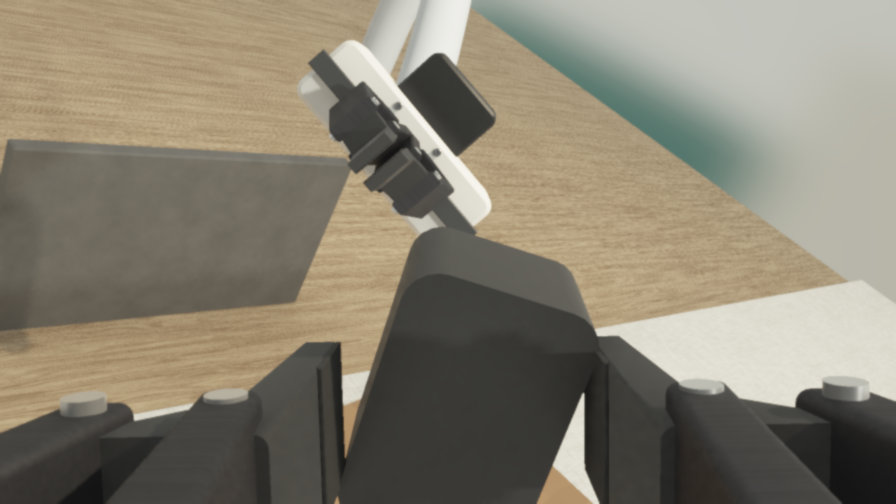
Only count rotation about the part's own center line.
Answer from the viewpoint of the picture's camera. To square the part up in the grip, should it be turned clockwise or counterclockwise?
Counterclockwise
